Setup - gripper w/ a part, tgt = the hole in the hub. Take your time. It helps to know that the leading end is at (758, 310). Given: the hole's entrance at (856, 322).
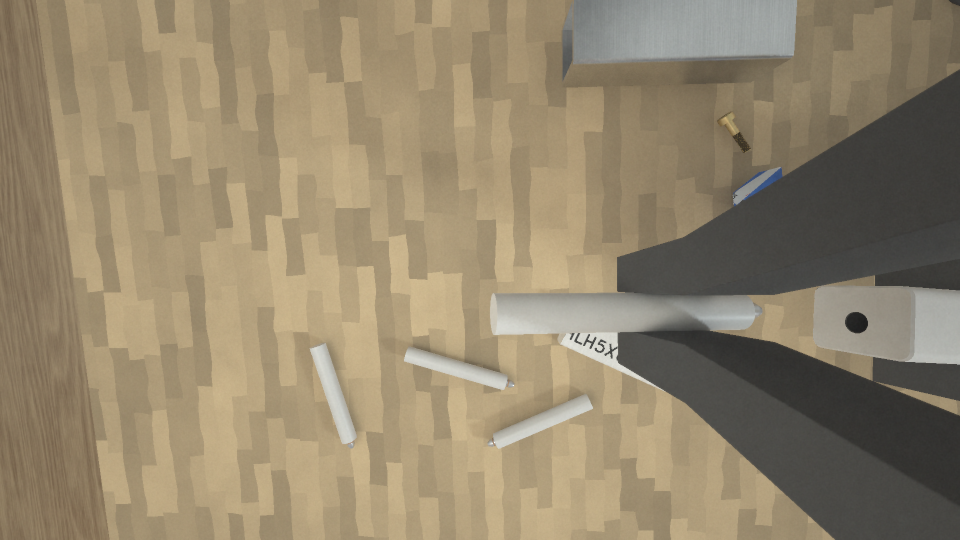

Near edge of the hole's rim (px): (867, 323)
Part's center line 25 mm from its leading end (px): (657, 311)
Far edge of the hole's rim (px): (845, 321)
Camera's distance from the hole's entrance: 12.6 cm
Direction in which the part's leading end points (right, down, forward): [0.99, 0.01, 0.15]
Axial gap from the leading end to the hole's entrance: 25 mm
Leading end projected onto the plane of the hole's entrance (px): (855, 316)

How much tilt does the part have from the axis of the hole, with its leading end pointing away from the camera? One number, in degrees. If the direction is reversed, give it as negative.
1.7

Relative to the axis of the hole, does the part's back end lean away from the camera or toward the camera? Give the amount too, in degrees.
1.7° toward

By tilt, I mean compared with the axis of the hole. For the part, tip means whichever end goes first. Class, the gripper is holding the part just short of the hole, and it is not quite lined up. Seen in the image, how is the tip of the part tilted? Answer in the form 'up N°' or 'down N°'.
up 3.8°
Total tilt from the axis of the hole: 4.2°
